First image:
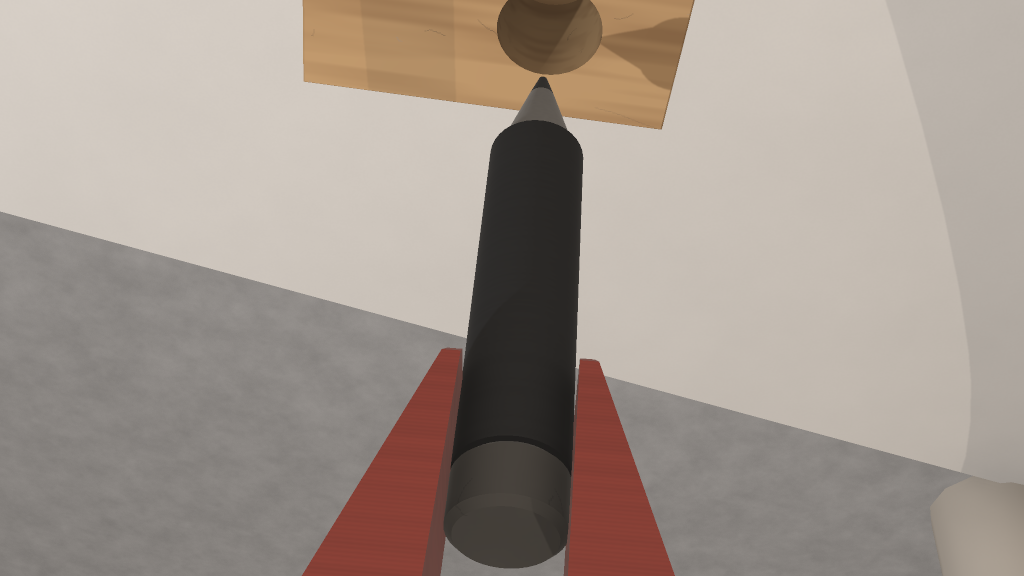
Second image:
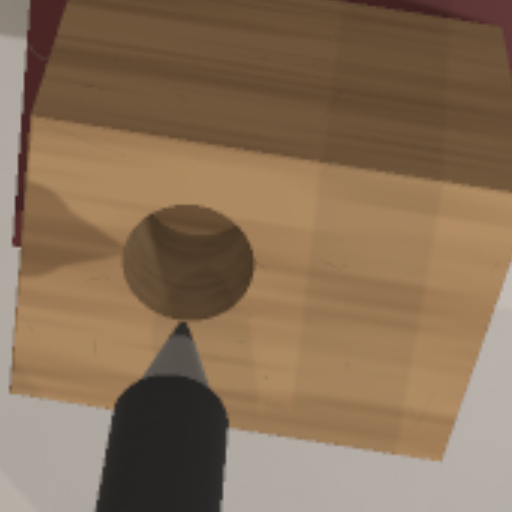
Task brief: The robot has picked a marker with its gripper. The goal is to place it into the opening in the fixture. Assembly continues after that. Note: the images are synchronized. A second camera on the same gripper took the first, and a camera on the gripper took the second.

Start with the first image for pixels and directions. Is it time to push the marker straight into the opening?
Yes. It's lined up and straight, so push it straight in.
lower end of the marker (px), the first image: [543, 80]
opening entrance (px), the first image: [549, 30]
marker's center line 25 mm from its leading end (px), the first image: [535, 174]
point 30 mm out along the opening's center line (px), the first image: [541, 133]
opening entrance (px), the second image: [187, 264]
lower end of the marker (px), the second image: [182, 326]
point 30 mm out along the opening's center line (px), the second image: [170, 391]
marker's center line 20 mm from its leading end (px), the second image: [170, 417]
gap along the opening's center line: 15.3 mm
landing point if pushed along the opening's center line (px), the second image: [191, 265]
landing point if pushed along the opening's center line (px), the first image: [547, 29]
